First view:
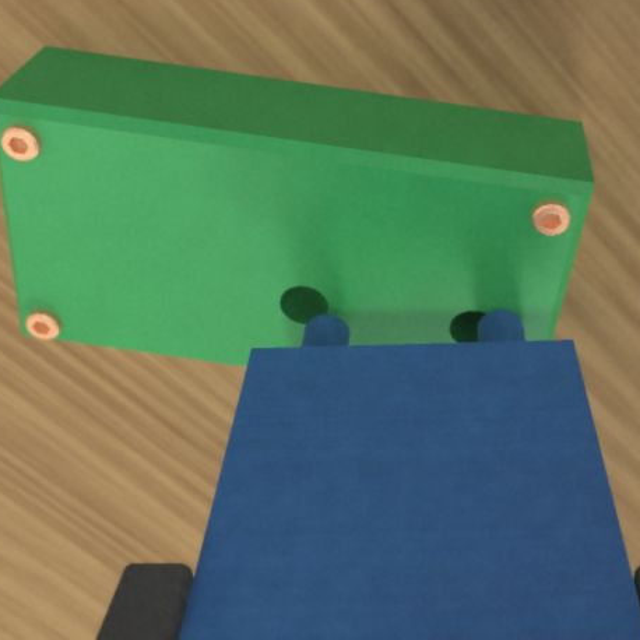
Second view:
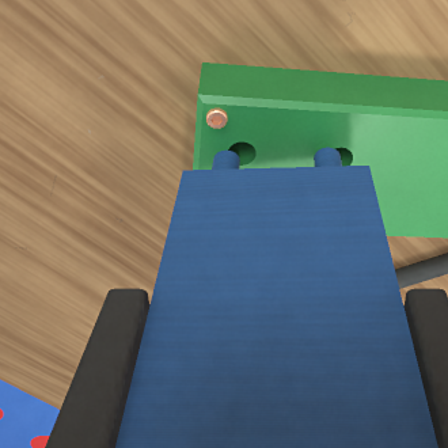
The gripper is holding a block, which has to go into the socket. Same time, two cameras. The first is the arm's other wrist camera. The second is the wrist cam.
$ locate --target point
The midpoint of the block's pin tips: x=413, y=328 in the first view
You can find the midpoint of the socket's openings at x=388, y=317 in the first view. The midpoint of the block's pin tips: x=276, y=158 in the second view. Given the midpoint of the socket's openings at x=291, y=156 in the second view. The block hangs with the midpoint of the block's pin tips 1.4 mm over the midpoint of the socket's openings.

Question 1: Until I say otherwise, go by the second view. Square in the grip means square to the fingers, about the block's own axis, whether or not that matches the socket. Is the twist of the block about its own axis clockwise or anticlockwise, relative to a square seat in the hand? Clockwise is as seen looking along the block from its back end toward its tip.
anticlockwise
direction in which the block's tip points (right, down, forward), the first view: [0.00, -0.45, 0.89]

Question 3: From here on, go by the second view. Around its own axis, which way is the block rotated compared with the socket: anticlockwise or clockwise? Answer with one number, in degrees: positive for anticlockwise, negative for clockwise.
9

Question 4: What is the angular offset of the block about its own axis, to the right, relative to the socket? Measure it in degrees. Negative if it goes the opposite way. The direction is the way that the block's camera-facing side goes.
-9
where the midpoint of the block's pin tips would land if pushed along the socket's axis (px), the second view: x=276, y=154
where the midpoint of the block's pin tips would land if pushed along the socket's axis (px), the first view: x=414, y=322

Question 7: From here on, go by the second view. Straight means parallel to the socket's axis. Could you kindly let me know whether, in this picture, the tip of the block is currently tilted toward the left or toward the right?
The tip is tilted toward the right.
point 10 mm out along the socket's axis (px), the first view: x=382, y=362
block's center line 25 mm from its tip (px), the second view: x=276, y=229

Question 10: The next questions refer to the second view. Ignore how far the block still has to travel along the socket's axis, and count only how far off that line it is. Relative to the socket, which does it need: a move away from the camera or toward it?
away

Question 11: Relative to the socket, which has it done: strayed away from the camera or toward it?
toward
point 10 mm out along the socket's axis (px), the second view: x=294, y=180

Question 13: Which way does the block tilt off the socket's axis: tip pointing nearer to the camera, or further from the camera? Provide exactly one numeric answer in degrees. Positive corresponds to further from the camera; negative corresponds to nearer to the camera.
-2

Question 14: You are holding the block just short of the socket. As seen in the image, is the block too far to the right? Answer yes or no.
No

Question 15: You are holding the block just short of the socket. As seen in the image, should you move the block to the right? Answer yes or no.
Yes
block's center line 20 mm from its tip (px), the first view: x=413, y=422

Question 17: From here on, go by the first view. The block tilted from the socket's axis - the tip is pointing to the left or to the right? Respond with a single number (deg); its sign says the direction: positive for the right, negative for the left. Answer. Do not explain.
-4

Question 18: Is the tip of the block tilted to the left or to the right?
The tip is tilted to the left.
